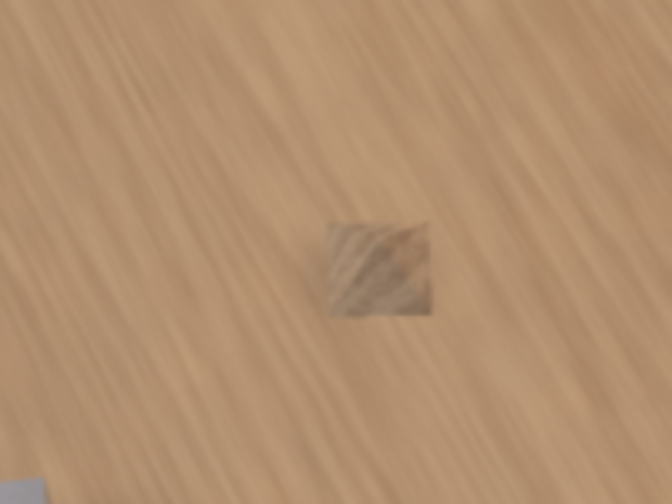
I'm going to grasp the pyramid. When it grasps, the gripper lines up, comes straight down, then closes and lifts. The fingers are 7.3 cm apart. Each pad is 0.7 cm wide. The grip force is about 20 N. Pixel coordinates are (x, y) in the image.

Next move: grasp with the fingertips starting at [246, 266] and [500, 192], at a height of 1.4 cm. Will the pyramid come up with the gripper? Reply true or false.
false
